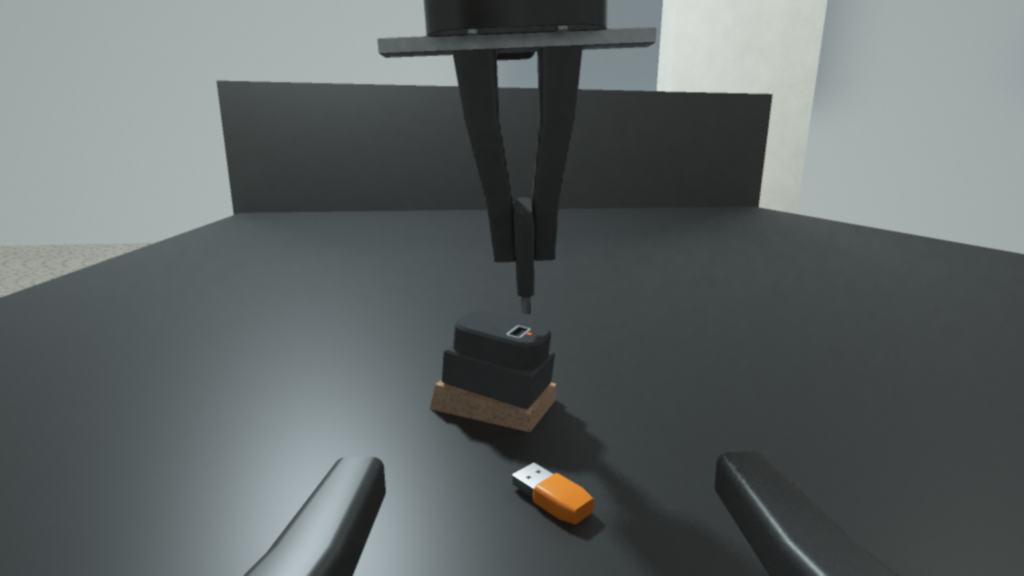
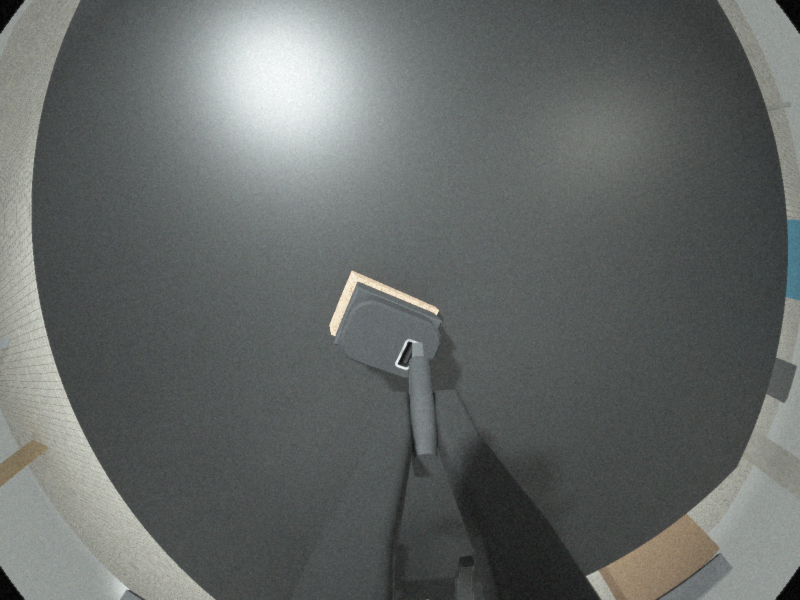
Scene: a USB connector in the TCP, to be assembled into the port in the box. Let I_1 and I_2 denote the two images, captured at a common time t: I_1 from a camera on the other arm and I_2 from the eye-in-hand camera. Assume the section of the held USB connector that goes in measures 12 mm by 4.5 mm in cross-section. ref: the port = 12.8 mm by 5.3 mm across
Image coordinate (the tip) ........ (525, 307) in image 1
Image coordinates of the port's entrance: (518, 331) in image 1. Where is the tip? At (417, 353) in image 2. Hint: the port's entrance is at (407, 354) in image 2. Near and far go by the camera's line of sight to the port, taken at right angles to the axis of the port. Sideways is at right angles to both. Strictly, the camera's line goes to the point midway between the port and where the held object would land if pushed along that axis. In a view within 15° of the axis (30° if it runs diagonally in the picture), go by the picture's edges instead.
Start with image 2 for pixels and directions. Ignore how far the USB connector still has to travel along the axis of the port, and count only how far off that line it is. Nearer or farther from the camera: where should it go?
farther
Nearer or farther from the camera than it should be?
nearer
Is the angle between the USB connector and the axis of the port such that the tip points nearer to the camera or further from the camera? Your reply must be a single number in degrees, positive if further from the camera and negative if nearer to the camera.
-13
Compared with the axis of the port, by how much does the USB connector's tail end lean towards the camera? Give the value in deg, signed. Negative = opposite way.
-13
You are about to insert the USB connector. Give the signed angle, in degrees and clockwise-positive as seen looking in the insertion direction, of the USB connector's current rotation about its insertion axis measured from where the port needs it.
-27°
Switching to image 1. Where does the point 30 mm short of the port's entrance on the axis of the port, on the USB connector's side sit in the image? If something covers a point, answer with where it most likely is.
(525, 271)
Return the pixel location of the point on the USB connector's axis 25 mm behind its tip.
(524, 263)
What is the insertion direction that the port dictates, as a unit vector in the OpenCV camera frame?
[-0.10, 0.95, 0.29]
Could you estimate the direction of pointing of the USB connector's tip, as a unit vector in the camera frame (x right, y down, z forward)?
[0.03, 0.82, 0.57]
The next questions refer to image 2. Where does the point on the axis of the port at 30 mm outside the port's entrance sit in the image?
(420, 385)
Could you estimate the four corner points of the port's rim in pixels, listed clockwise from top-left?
(408, 340), (418, 344), (407, 368), (397, 364)
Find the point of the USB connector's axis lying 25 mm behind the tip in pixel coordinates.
(420, 397)
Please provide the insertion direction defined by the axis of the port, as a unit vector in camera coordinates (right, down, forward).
[-0.14, -0.22, 0.97]
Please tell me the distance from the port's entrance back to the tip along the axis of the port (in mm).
11
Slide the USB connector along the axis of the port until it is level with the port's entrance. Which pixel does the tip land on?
(412, 344)
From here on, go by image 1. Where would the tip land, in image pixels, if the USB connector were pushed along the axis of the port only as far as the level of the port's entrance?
(523, 328)
